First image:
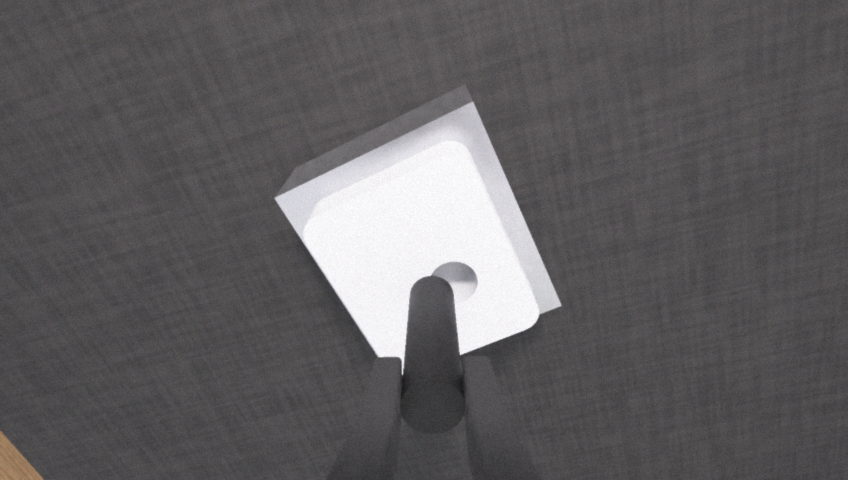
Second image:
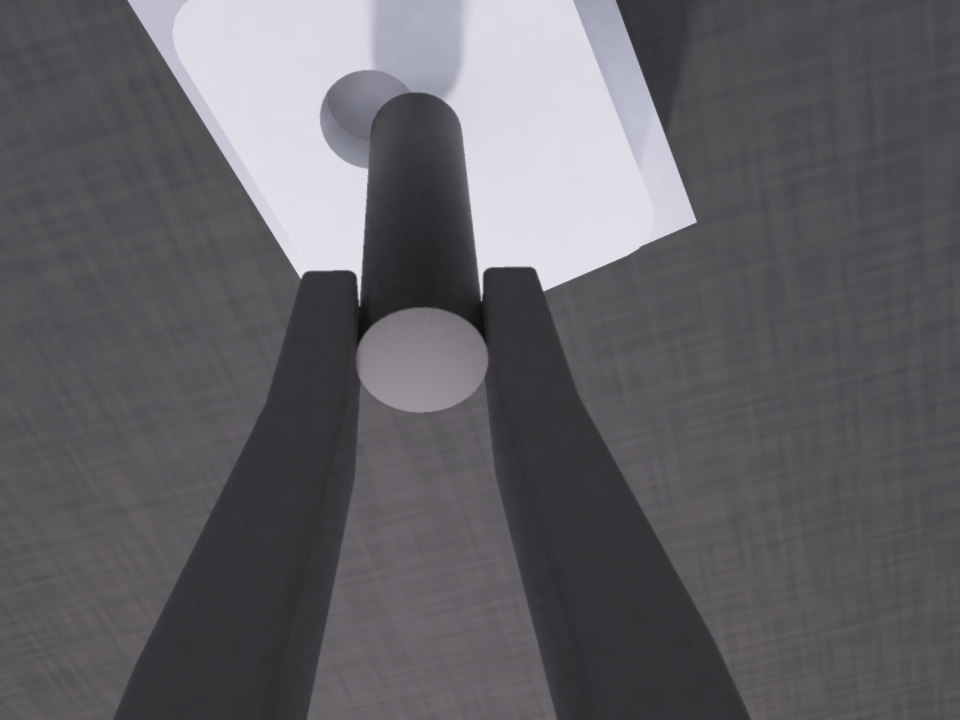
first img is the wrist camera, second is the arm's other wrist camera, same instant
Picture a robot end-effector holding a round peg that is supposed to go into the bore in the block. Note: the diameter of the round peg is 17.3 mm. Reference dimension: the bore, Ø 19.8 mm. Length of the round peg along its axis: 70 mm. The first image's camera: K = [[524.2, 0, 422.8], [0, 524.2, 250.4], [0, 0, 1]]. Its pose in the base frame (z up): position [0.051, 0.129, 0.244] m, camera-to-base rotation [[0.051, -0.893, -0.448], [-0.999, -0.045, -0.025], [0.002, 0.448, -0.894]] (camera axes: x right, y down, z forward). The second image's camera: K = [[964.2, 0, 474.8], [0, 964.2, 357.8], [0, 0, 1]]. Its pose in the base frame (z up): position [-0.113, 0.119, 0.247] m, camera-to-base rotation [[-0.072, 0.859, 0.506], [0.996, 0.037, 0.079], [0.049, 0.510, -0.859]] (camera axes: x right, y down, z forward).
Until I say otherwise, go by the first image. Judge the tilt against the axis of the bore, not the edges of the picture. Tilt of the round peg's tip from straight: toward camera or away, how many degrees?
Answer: Away, 6.7°
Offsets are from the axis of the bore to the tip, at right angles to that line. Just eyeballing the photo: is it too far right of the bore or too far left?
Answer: It's too far left.
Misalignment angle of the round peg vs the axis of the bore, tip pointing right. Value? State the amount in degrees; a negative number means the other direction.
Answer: +0.3
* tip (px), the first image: (431, 296)
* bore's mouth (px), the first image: (453, 282)
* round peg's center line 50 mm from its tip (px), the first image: (432, 366)
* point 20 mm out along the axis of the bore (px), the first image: (456, 309)
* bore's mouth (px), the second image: (370, 120)
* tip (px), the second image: (416, 136)
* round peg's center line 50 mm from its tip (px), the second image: (420, 280)
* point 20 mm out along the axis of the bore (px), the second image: (365, 154)
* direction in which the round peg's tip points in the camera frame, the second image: [-0.06, -0.61, 0.79]
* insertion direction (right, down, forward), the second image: [-0.05, -0.51, 0.86]
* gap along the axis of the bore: 10.0 mm
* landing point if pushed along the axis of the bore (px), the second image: (416, 120)
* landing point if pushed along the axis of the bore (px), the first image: (431, 283)
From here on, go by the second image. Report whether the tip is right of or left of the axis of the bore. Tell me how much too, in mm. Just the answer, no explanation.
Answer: right, 9.0 mm
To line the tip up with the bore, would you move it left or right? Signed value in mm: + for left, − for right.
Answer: +9.0
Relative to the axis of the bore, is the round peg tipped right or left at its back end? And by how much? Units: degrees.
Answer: right, 1.4°
